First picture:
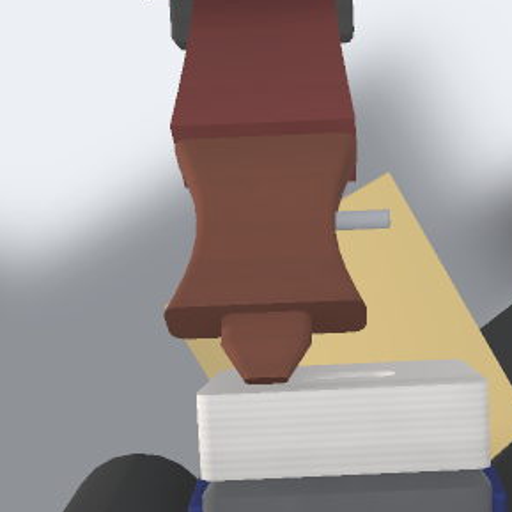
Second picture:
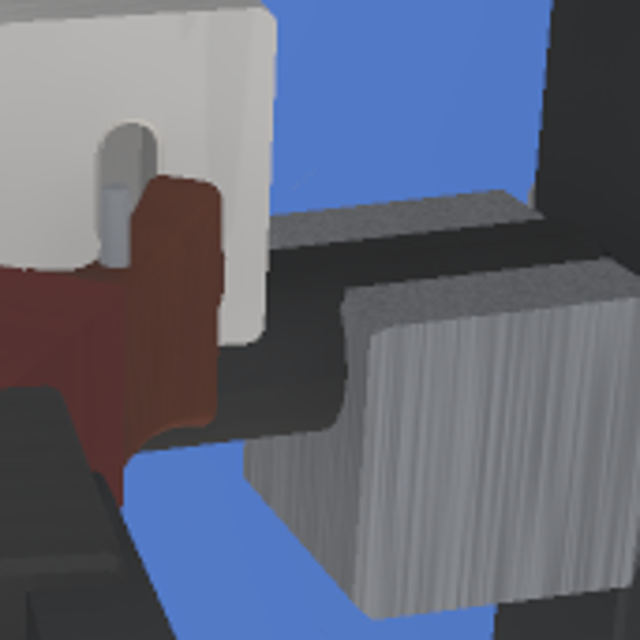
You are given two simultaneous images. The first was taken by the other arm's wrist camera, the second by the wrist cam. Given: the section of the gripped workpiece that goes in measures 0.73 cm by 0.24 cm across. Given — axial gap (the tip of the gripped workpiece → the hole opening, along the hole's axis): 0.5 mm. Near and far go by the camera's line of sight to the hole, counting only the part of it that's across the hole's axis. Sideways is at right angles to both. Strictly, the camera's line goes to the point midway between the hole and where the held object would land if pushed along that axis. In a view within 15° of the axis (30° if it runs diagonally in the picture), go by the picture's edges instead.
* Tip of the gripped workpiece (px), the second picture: (216, 273)
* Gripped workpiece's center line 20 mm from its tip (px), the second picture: (77, 387)
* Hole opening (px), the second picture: (130, 188)
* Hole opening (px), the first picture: (341, 375)
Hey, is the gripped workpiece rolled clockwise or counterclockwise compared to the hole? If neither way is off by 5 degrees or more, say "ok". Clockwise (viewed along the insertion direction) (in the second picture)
ok
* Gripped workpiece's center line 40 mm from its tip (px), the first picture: (267, 22)
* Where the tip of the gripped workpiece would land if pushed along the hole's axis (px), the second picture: (214, 270)
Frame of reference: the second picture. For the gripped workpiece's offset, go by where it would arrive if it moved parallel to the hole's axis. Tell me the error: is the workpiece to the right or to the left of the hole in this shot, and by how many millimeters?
To the right, 1.9 millimeters
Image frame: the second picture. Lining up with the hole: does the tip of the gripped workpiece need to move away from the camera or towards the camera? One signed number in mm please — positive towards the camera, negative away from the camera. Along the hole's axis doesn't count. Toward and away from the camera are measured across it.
7.8
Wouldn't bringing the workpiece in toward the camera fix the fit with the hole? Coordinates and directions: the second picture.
Yes
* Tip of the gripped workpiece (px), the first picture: (266, 380)
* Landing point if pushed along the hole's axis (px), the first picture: (266, 386)
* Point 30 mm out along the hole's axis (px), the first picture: (324, 9)
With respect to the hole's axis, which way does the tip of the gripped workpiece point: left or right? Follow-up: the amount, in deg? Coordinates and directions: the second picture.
Right, 30 degrees
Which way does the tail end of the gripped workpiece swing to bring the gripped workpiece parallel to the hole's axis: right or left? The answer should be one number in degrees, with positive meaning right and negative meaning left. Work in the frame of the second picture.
30
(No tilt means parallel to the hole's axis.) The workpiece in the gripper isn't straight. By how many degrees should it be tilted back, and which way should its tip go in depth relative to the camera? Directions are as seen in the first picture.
35°, tip away from the camera
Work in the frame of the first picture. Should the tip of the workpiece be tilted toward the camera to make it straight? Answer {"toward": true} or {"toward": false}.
{"toward": false}
